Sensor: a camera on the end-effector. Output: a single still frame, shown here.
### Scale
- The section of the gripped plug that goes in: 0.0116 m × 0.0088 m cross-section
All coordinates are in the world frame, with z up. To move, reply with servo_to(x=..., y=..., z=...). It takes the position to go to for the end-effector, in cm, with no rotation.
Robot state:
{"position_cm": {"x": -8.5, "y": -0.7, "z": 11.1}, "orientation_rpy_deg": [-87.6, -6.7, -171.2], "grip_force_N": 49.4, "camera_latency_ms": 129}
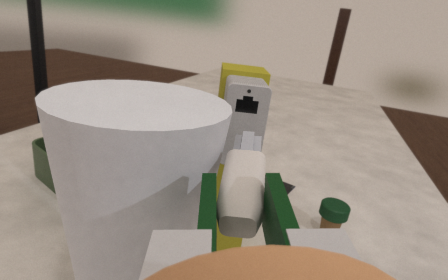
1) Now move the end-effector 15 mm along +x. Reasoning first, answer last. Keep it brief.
Now at {"x": -8.5, "y": -0.7, "z": 11.1}
Move by {"x": 1.5, "y": 0.0, "z": 0.0}
x: -8.5 + 1.5 = -7.0
y: -0.7 + 0.0 = -0.7
z: 11.1 + 0.0 = 11.1
Answer: servo_to(x=-7.0, y=-0.7, z=11.1)
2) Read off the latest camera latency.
129 ms
